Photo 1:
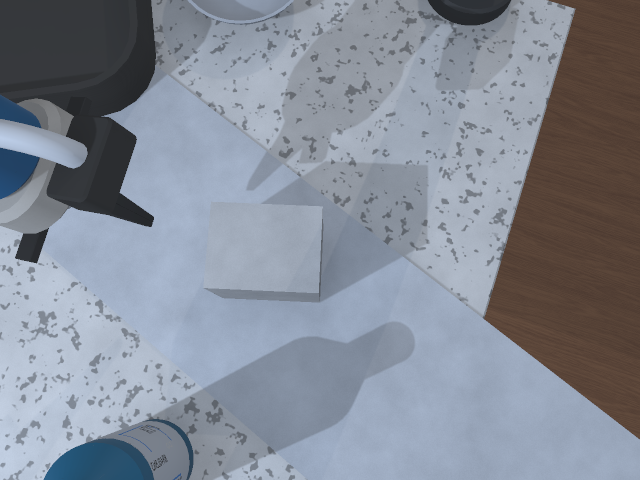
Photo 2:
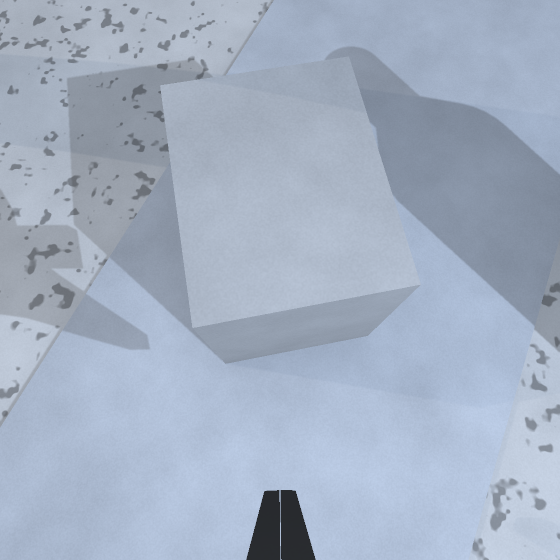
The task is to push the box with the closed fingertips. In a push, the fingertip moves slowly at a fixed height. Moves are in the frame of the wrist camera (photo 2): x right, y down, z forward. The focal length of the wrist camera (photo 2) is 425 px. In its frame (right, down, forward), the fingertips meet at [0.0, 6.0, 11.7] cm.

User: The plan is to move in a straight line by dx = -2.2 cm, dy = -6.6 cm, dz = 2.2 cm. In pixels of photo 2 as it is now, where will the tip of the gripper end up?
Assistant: [213, 261]

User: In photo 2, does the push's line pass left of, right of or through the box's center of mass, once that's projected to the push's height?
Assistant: Left of it

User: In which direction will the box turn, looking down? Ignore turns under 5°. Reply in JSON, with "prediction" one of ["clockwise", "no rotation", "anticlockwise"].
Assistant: {"prediction": "clockwise"}

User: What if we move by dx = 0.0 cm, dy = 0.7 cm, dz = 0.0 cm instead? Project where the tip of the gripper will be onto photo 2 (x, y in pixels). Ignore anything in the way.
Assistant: [280, 524]

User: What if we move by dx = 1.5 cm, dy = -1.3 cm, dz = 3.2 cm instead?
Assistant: [323, 413]

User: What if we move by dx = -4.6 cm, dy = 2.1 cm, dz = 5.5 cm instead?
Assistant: [165, 478]
